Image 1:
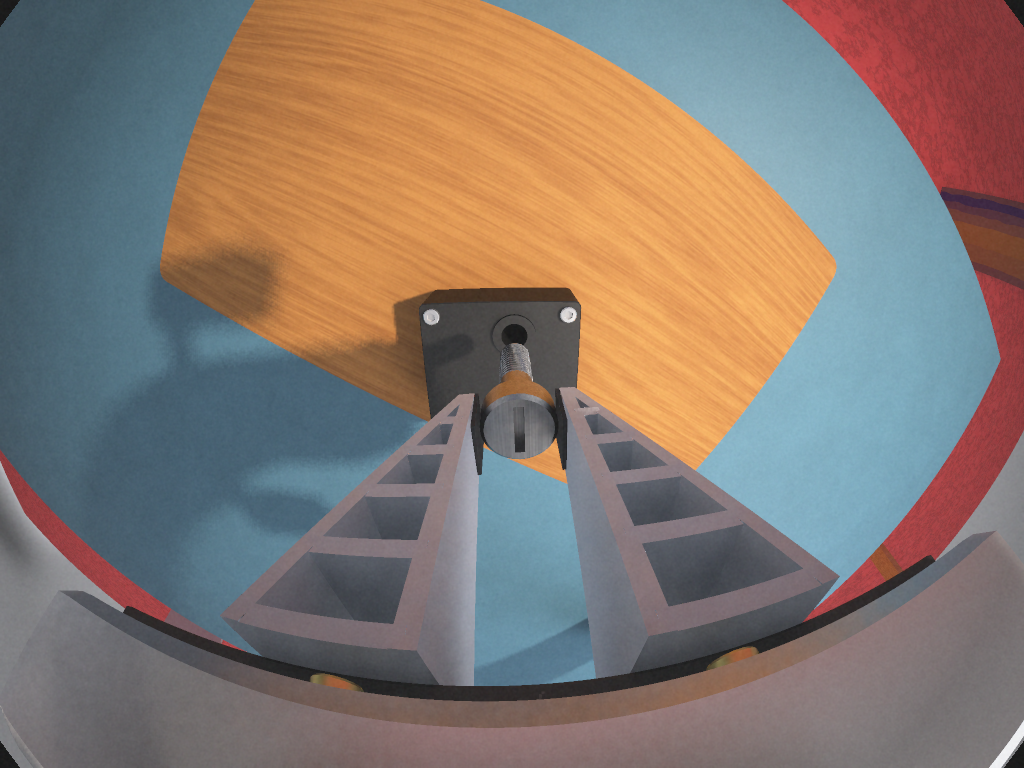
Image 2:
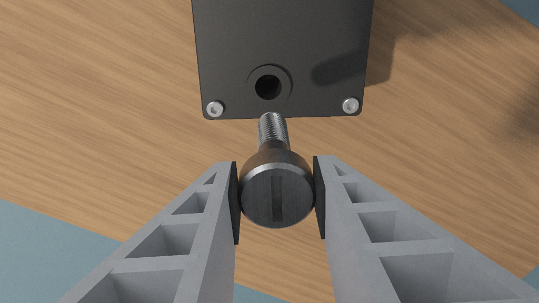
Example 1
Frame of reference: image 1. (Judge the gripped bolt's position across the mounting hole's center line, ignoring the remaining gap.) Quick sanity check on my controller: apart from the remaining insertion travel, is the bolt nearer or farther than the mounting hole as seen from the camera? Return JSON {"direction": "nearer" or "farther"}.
{"direction": "nearer"}
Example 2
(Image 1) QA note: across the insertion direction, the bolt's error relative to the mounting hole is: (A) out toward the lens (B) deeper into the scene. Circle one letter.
A
